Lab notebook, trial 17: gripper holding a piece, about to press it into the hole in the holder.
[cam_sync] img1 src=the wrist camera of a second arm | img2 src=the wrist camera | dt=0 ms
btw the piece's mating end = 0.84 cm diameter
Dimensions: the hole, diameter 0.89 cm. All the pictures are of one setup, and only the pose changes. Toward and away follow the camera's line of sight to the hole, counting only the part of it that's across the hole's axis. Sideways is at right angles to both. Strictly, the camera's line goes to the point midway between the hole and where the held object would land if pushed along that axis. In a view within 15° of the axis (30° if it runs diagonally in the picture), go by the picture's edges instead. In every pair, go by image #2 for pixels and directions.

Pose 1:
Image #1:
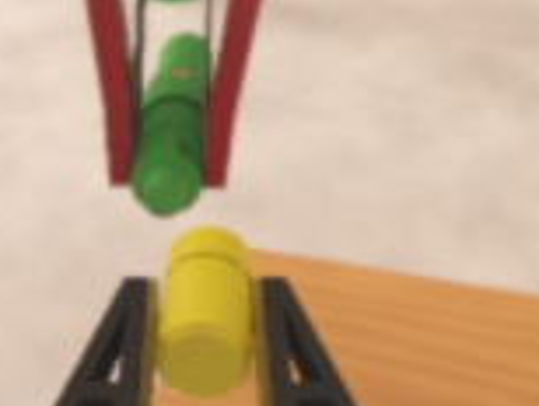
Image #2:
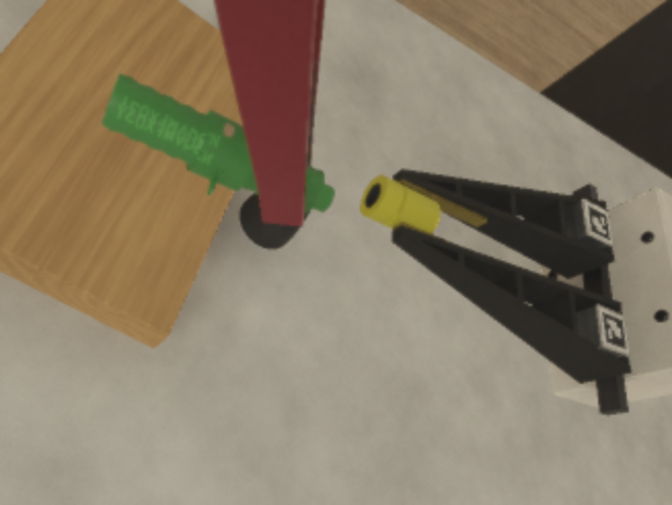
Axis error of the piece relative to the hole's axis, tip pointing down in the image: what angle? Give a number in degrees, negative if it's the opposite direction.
0
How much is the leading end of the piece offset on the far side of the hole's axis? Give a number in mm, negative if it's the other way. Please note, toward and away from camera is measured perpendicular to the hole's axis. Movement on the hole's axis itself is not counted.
-6.5
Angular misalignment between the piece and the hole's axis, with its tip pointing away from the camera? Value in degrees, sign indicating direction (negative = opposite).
0
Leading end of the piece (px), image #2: [327, 200]
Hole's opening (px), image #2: [373, 195]

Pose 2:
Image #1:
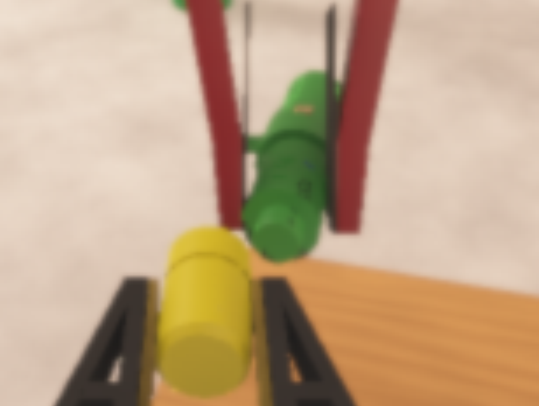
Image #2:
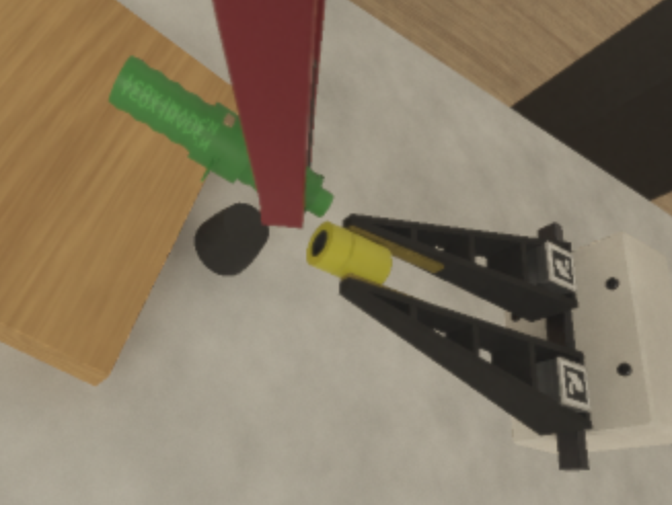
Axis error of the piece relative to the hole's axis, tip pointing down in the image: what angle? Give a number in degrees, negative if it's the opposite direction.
6
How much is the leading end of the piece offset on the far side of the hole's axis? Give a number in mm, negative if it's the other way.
4.4
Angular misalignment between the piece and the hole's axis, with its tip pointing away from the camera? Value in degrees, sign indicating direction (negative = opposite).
-10
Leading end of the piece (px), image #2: [326, 206]
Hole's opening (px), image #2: [319, 243]

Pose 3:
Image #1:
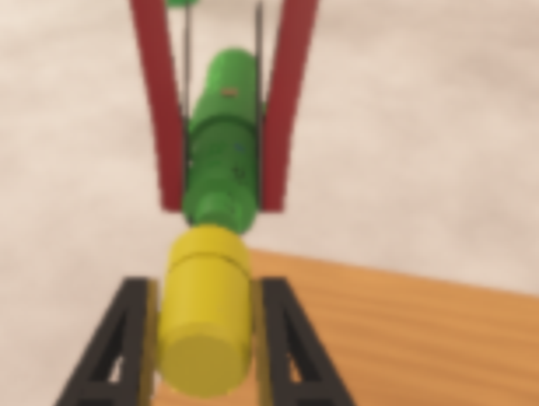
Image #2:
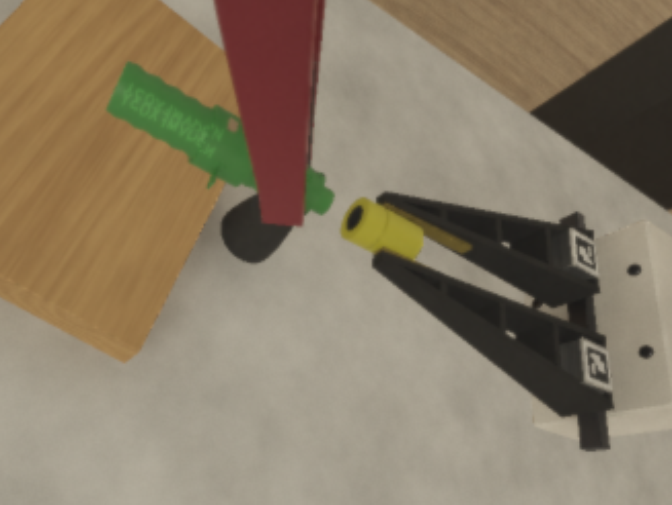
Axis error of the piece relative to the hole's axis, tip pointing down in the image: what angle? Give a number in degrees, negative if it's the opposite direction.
2
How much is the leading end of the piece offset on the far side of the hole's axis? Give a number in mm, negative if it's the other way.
1.4
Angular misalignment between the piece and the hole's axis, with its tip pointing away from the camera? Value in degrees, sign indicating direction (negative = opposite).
-1
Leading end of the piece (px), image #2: [326, 203]
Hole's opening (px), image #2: [354, 218]

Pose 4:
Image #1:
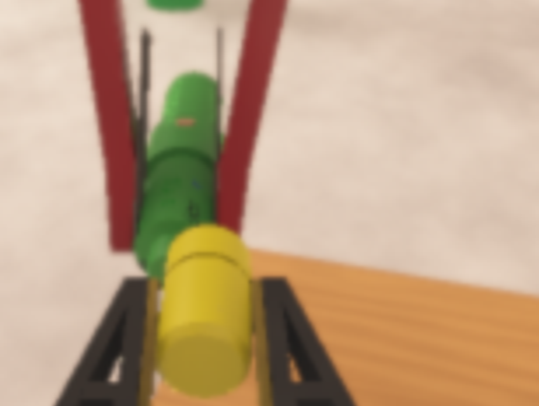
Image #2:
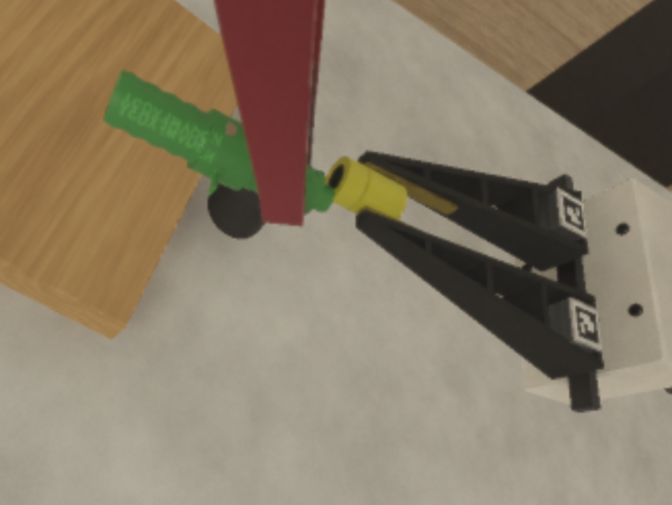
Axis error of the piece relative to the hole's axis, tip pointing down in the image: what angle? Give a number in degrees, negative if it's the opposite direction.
0
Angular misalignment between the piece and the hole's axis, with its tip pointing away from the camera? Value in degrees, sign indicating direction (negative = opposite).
0
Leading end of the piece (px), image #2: [327, 200]
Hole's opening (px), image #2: [335, 177]

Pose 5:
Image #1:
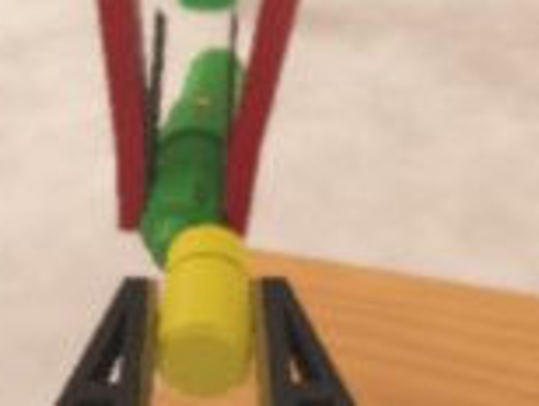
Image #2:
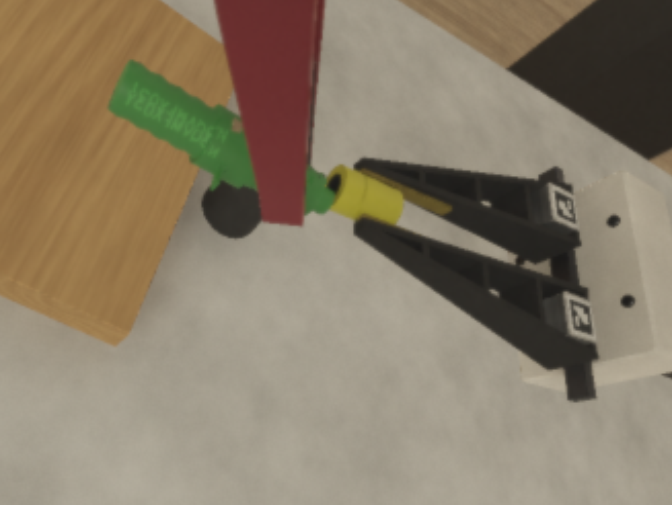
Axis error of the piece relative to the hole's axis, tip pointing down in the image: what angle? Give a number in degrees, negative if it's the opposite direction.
6
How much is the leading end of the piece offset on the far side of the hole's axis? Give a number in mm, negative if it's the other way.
-3.5
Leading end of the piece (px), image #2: [326, 203]
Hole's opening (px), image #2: [333, 186]
